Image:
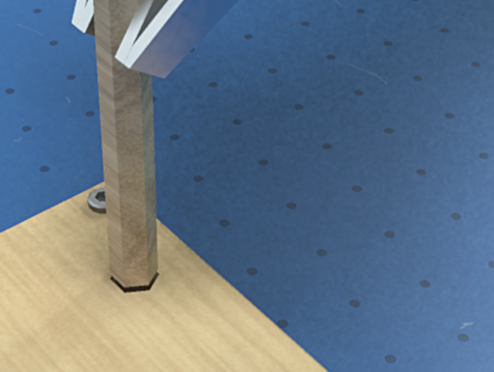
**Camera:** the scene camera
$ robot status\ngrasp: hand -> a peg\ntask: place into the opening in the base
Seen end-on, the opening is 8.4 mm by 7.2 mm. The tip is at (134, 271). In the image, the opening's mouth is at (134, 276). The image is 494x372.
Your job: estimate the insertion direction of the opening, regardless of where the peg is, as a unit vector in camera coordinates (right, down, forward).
[0.04, 0.77, 0.63]
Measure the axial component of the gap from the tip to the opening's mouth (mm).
1 mm
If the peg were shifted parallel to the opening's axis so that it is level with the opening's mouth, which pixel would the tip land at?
(134, 276)
